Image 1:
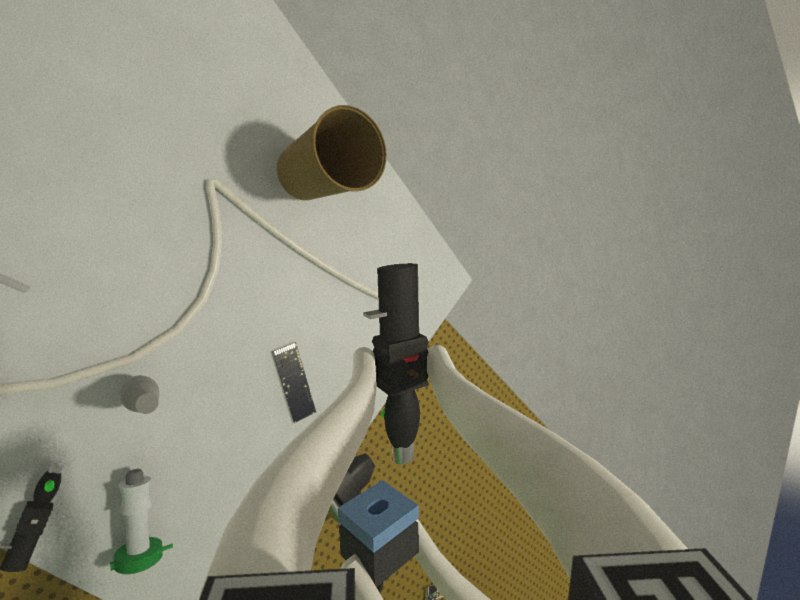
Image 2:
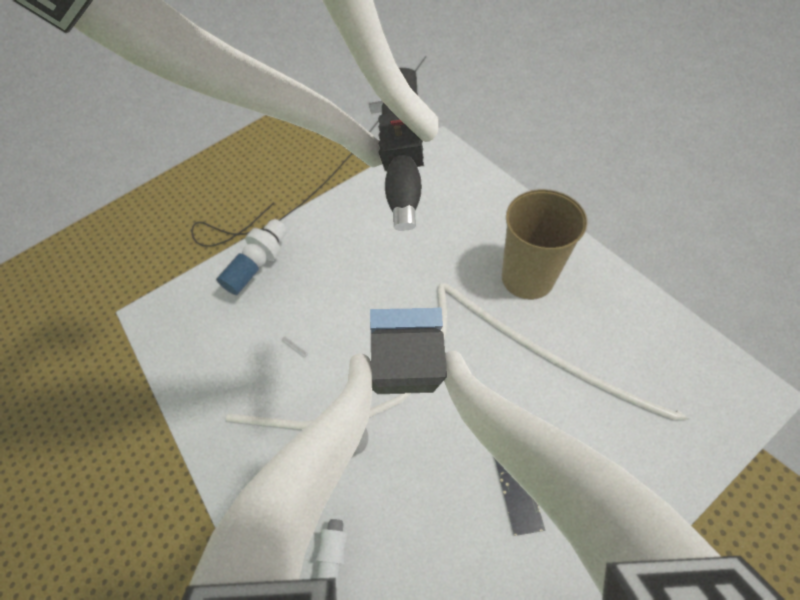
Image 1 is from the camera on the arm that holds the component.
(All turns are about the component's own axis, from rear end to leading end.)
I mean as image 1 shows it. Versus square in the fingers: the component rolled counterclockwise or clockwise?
Counterclockwise
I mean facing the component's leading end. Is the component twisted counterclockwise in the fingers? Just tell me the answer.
No
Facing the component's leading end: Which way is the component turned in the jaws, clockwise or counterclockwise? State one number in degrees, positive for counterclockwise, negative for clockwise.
-27
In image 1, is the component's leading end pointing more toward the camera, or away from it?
Away
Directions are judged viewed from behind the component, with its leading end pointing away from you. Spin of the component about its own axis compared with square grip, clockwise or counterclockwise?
Counterclockwise
